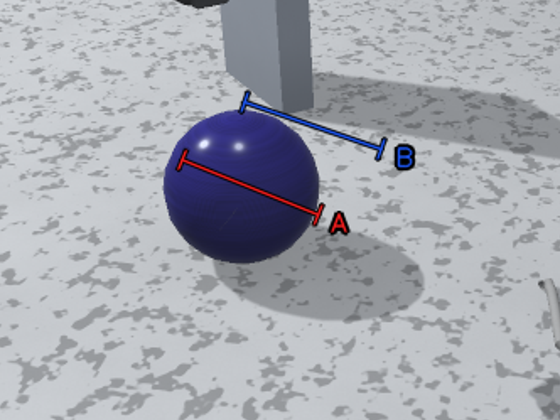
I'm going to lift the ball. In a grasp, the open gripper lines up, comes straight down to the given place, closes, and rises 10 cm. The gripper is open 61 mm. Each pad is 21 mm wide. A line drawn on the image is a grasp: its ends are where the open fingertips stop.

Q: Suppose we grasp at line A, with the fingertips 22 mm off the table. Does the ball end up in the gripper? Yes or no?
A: Yes
